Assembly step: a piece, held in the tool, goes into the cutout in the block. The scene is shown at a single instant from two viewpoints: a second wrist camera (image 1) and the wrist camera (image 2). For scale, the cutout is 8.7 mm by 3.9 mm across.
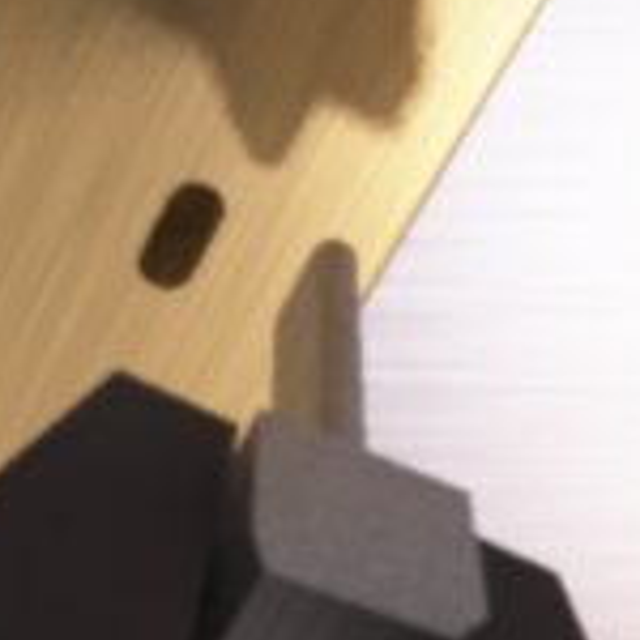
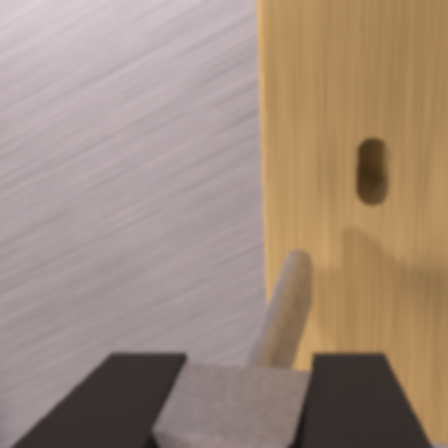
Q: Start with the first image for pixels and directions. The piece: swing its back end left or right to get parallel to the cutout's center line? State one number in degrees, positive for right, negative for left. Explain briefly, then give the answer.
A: Leading end at (315, 292)
30 mm back along its center line: (315, 605)
If it were straight, that would be at (274, 597)
The difference has a component of 41.4 px right
At about 22.84 px/mm, that's 41.4 / 22.84 = 1.8 mm
Its back end leans asin(1.8 / 30) = 3° that way, so its leading end points left
=> -3
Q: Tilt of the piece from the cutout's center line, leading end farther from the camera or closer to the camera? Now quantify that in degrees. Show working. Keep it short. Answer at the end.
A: Leading end at (315, 292)
30 mm back along its center line: (315, 605)
If it were straight, that would be at (274, 597)
The difference has a component of 0.2 px farther from the camera
At about 18.47 px/mm, that's 0.2 / 18.47 = 0.0 mm
Its back end leans asin(0.0 / 30) = 0° that way
=> 0°
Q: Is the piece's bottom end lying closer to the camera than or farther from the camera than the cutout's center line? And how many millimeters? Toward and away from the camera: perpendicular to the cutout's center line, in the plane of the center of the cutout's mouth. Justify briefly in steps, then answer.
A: The first image: leading end at (315, 292), cutout at (181, 236)
The second image: leading end at (299, 280), cutout at (372, 172)
Let g be the gap along the axis, d the offset away from the first image's camera, and s the offset to the right in the first image
s ≈ 9.0 mm
In the first image it looks 0.8 mm out along the axis: 0.44 g + 0.9 d - 0.08 s = 0.8
In the second image it looks 12.5 mm out along the axis: 0.36 g - 0.88 d + 0.29 s = 12.5
Solving: g = 14.4 mm, d = -5.3 mm
=> 5.3 mm closer
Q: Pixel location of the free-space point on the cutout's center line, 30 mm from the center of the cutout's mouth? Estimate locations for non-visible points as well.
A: (104, 477)
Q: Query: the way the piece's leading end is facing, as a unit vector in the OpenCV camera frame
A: [-0.13, -0.49, 0.86]
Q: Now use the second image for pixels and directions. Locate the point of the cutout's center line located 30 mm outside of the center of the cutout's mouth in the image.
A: (360, 292)
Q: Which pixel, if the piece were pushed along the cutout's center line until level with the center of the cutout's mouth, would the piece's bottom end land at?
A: (311, 226)
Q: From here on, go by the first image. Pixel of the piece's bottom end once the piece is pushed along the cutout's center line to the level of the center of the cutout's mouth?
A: (328, 197)
